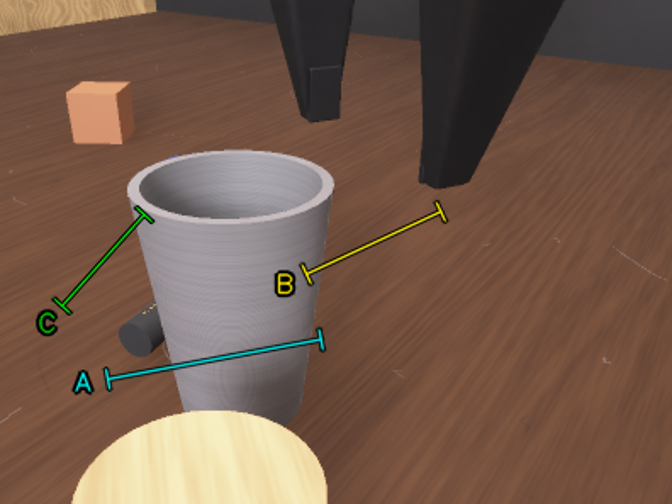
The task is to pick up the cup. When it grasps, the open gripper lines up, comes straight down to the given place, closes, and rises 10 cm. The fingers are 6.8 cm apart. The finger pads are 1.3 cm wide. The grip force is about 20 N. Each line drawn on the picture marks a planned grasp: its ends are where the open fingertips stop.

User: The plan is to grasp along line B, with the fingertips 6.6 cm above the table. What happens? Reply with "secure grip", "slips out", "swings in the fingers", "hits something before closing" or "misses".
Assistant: hits something before closing
